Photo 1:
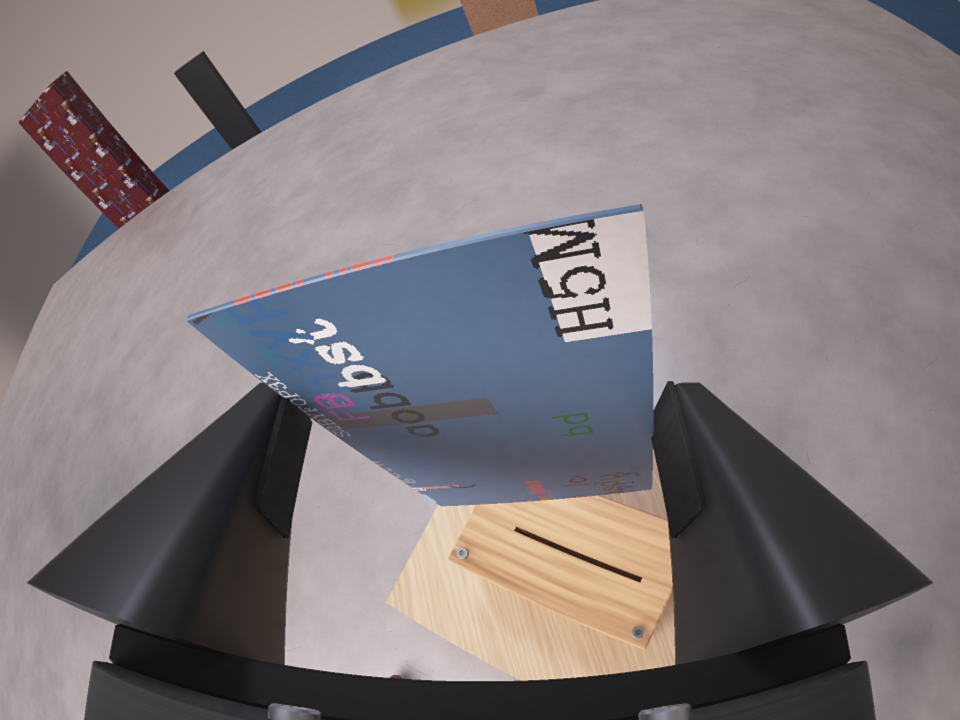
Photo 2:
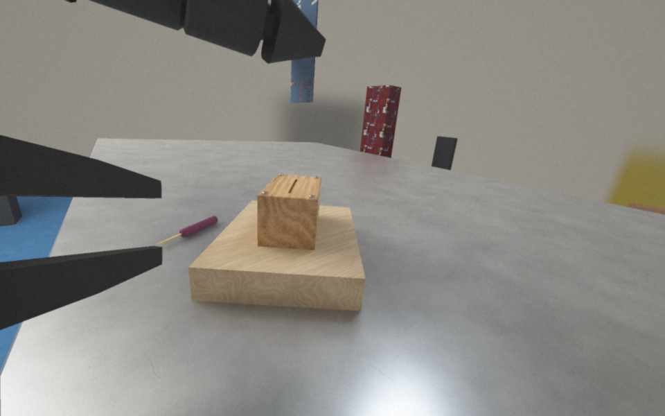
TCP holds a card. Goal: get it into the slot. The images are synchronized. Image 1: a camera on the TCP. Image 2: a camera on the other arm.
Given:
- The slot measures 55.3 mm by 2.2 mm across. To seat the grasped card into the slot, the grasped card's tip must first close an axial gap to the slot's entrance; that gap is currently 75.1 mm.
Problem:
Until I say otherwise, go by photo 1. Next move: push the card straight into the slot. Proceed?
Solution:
No. Twist the card 26 degrees clockwise, as seen from its back end. Shift the card 1.9 mm to the left and 3.3 mm toward the bottom of the picture. Then push it straight in.
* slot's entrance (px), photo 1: (576, 554)
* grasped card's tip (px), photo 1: (542, 499)
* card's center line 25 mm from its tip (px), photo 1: (517, 468)
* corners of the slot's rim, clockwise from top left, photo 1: (516, 526), (642, 577), (639, 582), (514, 531)
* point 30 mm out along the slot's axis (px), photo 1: (564, 542)
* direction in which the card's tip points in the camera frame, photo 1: [0.32, 0.51, 0.80]
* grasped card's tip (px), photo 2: (300, 102)
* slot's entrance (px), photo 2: (293, 185)
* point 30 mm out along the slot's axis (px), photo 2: (294, 154)
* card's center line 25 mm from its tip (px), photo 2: (301, 71)
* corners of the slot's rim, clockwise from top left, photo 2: (295, 179), (297, 179), (290, 193), (287, 193)
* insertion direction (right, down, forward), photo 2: [-0.08, 0.95, 0.31]
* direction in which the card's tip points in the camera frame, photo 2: [-0.08, 0.95, 0.31]
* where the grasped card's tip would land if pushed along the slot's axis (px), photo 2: (297, 186)
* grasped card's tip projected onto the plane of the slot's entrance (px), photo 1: (580, 545)
